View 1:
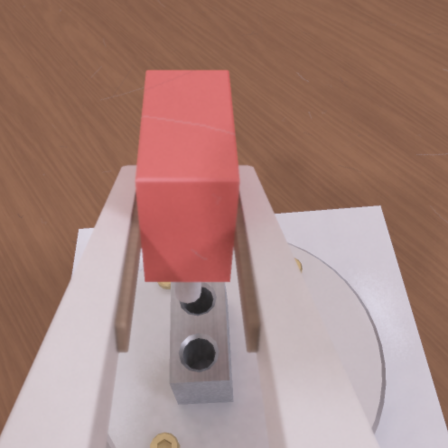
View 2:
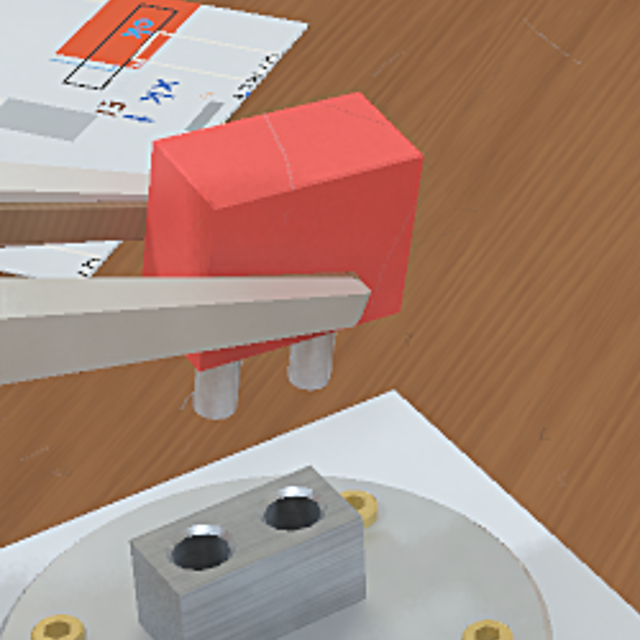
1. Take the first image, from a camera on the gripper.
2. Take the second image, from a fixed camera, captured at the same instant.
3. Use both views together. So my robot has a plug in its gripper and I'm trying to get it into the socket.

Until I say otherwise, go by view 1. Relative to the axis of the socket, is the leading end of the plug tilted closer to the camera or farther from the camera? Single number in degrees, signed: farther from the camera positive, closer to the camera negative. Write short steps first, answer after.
If it were straight, the plug would be seen about 32° from end-on
It's seen about 37° from end-on
Its top leans 37 - 32 = 5° farther from the camera, so its leading end points closer to the camera
Answer: -5

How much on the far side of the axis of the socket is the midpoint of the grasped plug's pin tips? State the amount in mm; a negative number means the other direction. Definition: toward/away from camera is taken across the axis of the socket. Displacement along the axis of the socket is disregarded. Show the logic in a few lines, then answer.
View 1: leading end at (187, 264), socket at (198, 324)
View 2: leading end at (262, 390), socket at (247, 527)
Let g be the gap along the axis, d the offset away from view 1's camera, and s the offset to the right in view 1
s ≈ 0.7 mm
In view 1 it looks 10.9 mm out along the axis: 0.44 g + 0.9 d - 0.01 s = 10.9
In view 2 it looks 15.1 mm out along the axis: 0.77 g + 0.39 d - 0.5 s = 15.1
Solving: g = 18.5 mm, d = 3.1 mm
Answer: +3.1

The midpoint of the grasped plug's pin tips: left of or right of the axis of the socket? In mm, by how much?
0.7 mm right

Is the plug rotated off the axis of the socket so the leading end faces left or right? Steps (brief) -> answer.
Leading end at (187, 264)
30 mm back along its center line: (187, 138)
If it were straight, that would be at (161, 153)
The difference has a component of 29.0 px right
At about 6.96 px/mm, that's 29.0 / 6.96 = 4.2 mm
Its top leans asin(4.2 / 30) = 8° that way, so its leading end points left
Answer: Left
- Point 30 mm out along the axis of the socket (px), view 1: (178, 244)
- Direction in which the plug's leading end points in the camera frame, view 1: [0.00, 0.71, 0.71]
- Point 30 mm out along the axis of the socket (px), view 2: (229, 317)
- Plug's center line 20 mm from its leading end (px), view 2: (278, 250)
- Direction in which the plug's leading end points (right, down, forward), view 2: [-0.21, 0.79, 0.58]
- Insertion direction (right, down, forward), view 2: [-0.06, 0.82, 0.57]
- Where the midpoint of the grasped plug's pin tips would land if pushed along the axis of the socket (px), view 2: (271, 517)
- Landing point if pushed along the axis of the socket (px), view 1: (198, 310)
